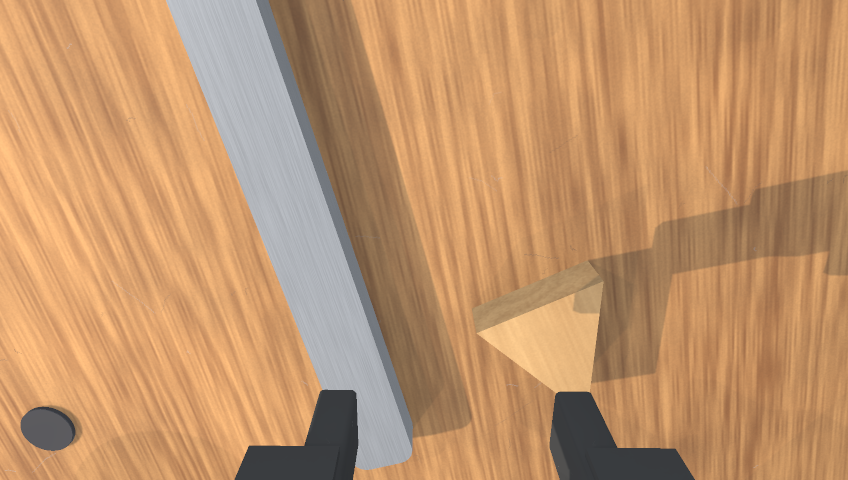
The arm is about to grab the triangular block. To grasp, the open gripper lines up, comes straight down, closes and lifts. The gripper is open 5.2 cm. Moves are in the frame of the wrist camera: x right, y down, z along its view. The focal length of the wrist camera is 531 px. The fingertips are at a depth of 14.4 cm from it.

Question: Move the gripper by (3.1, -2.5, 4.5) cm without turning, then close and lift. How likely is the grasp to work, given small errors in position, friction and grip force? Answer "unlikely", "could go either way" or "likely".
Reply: could go either way
